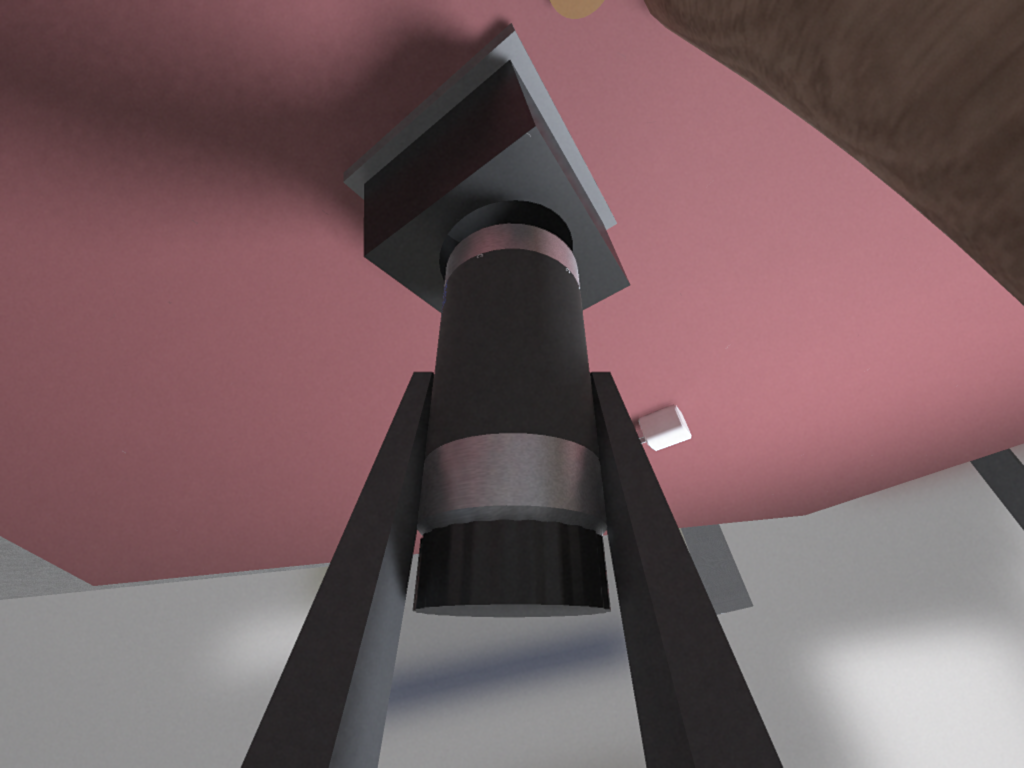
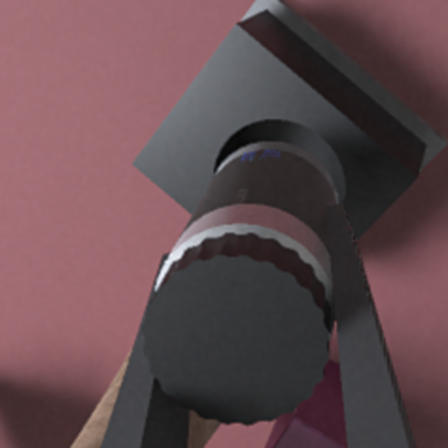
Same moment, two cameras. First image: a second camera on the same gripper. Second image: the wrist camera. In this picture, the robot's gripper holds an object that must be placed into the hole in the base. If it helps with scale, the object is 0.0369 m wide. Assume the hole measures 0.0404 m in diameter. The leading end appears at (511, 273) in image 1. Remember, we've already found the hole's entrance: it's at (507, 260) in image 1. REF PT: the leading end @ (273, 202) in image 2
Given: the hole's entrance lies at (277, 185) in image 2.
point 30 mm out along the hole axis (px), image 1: (526, 339)
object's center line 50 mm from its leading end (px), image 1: (511, 434)
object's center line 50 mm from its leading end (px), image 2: (254, 270)
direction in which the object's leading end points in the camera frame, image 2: [0.10, -0.28, 0.95]
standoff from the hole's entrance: 8.1 mm
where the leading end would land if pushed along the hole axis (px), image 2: (280, 192)
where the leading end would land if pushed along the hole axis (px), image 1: (507, 254)
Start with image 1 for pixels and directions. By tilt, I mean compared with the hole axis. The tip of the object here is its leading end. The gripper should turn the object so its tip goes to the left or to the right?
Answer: So the tip goes to the left.
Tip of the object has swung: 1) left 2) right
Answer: 2
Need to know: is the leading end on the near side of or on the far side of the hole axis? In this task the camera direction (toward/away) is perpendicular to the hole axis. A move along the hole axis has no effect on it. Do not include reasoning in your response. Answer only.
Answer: near side
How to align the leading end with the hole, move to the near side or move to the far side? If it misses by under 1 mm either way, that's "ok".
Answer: far side
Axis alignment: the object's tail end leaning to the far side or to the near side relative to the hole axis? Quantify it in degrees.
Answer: near side, 2°
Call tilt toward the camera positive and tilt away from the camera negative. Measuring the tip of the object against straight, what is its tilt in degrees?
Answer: -2°
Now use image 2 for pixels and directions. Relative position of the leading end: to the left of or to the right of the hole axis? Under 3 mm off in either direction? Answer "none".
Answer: none
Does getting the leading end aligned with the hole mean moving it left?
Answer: yes
